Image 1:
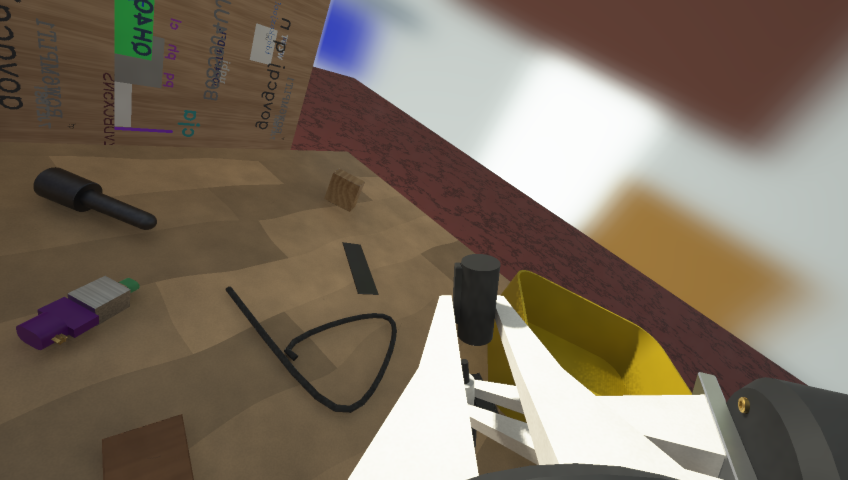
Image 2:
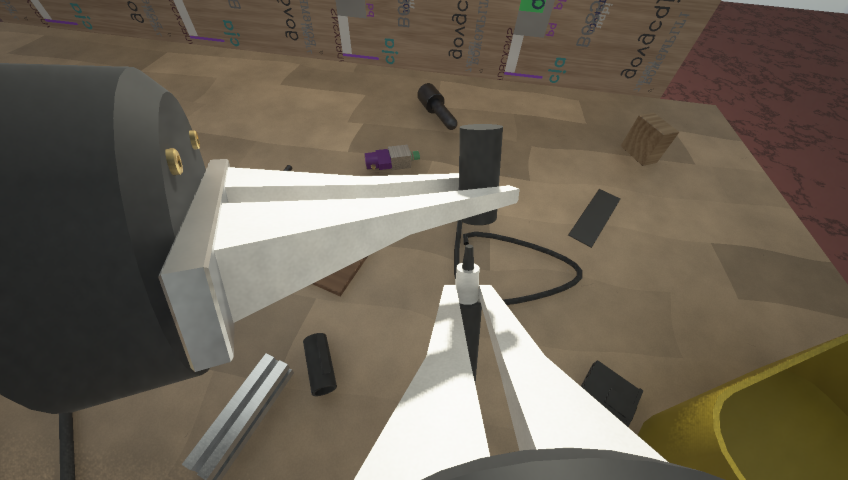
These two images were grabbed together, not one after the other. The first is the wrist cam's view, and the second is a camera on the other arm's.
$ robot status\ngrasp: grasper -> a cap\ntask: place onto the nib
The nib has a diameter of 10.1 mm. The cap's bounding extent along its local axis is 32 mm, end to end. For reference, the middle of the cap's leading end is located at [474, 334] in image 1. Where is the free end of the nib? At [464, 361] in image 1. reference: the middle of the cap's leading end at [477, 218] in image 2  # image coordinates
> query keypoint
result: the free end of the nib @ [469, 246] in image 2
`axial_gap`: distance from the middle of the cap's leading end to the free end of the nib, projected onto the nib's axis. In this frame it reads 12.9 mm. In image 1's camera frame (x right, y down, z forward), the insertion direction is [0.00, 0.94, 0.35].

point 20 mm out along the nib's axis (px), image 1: [466, 319]
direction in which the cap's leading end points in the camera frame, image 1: [-0.01, 0.92, 0.39]
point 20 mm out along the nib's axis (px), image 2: [472, 197]
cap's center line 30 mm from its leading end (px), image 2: [480, 133]
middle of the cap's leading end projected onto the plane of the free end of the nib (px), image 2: [475, 249]
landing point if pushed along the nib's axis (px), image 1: [473, 360]
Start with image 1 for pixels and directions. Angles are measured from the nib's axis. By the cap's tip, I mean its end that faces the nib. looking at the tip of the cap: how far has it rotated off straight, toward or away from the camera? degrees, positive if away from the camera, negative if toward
+2°
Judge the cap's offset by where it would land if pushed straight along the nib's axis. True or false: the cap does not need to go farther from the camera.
True
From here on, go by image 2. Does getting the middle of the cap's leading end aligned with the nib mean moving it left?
yes
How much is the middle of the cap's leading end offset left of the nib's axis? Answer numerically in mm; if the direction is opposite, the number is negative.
-2.3
